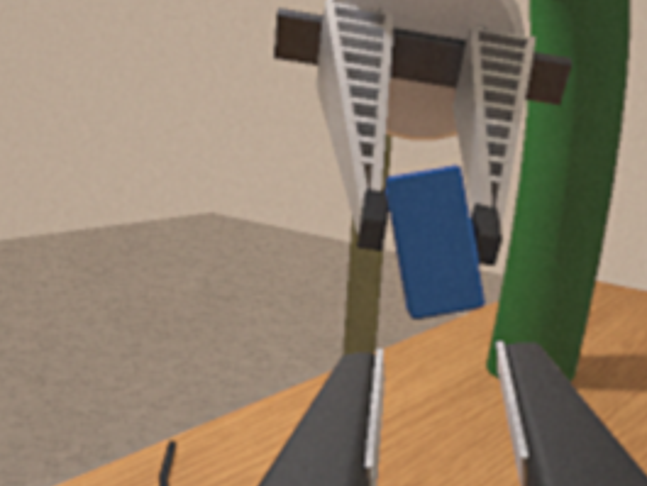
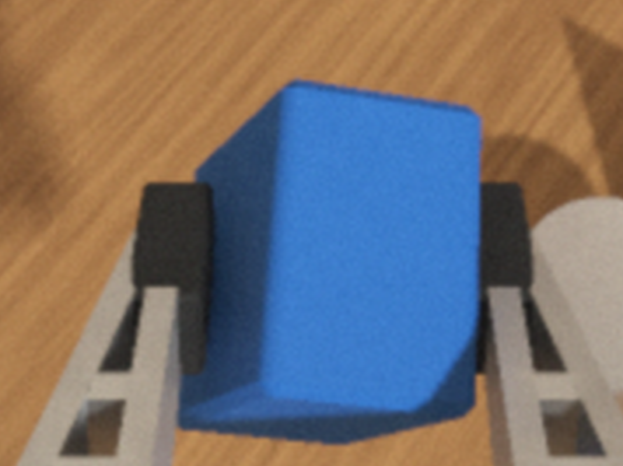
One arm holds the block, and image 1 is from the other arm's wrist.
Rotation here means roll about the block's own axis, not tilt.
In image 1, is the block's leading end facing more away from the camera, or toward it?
toward
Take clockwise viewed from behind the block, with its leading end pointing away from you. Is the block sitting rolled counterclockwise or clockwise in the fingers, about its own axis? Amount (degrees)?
clockwise, 18°
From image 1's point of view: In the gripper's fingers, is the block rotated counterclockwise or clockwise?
counterclockwise
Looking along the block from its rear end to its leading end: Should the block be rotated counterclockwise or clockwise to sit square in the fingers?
counterclockwise
